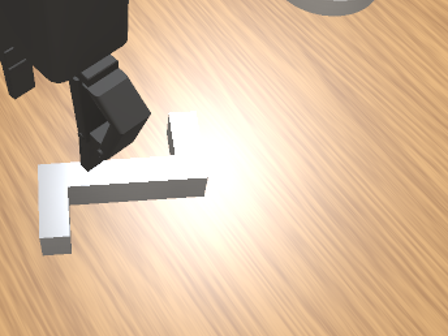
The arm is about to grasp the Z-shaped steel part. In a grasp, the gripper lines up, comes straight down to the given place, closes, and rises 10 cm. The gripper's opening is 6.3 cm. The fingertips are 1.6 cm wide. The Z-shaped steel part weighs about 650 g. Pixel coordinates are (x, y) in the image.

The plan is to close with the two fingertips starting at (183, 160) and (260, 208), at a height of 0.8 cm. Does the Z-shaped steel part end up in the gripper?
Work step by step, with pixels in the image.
Way in: a finger hits the Z-shaped steel part at (178, 154).
Answer: No.
